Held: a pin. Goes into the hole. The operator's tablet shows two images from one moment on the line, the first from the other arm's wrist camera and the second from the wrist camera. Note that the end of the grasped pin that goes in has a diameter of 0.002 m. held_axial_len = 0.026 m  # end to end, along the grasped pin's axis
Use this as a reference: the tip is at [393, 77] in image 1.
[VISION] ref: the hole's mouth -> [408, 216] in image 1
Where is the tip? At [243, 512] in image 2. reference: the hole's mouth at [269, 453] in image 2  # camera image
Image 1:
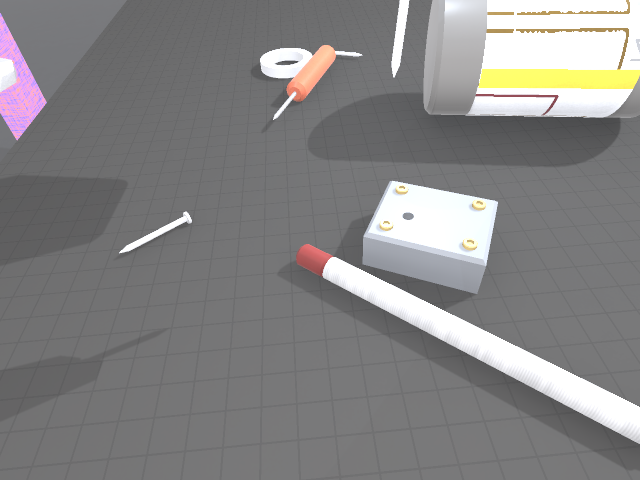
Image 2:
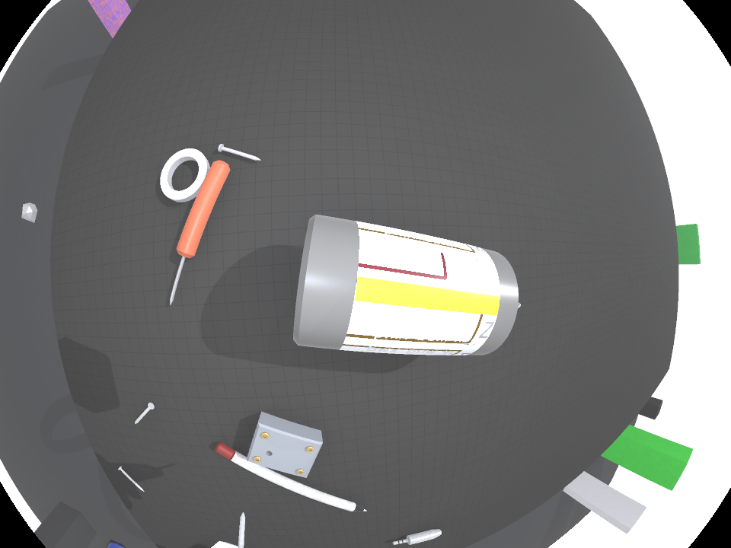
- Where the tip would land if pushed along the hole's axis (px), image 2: [255, 452]
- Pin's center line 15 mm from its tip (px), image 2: [241, 539]
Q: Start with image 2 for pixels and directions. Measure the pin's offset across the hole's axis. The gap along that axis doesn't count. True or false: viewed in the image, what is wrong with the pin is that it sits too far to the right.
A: False
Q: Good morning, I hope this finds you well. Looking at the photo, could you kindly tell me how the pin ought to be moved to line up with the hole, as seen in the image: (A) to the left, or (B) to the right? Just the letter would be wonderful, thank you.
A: B
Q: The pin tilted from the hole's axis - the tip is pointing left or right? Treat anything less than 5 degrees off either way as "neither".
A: neither
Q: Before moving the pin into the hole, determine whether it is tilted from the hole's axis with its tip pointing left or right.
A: Left
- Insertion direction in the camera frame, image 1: [0.05, 0.71, 0.70]
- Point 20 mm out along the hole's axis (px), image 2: [265, 477]
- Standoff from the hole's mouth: 44.6 mm
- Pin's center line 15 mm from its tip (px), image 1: [403, 10]
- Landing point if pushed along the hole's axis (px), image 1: [384, 215]
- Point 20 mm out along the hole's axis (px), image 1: [414, 162]
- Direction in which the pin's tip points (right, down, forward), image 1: [-0.02, 0.71, 0.70]
